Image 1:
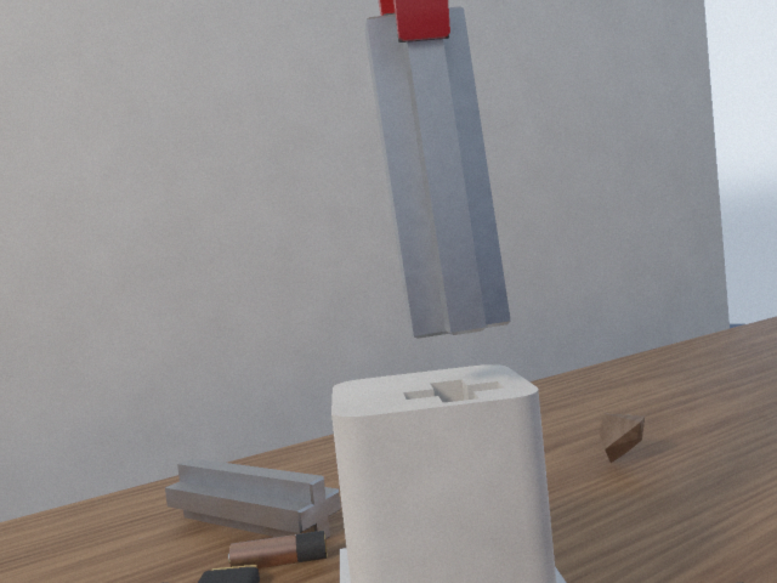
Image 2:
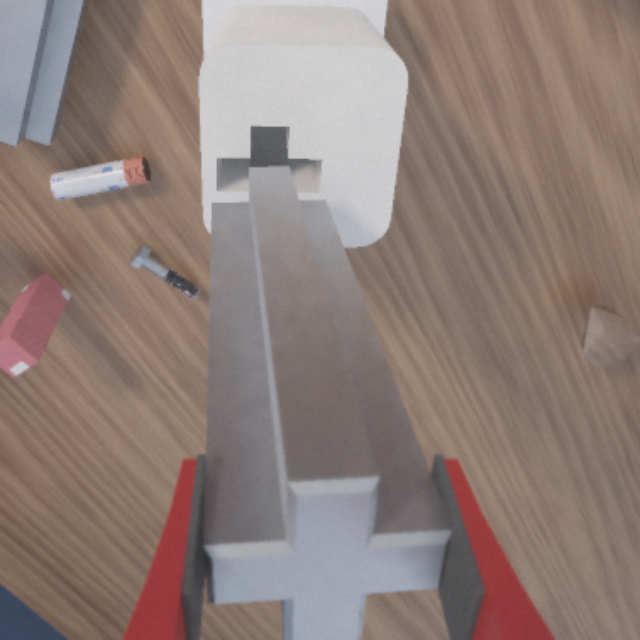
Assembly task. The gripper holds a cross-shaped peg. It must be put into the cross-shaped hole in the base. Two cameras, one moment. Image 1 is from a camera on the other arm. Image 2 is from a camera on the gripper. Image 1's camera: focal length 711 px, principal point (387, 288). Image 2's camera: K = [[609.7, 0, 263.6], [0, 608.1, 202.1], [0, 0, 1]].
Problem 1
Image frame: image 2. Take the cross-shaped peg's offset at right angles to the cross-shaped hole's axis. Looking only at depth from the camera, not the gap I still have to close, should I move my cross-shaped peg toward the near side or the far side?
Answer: Toward the near side.
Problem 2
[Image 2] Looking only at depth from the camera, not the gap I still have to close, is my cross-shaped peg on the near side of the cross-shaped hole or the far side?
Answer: It's on the far side.
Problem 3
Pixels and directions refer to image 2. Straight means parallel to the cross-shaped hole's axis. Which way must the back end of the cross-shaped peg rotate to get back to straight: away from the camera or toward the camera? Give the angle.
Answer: Away from the camera, 2°
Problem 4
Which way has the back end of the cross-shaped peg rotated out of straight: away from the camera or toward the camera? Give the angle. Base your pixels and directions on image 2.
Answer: Toward the camera, 2°
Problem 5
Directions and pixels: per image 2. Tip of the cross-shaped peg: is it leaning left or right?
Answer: Left.
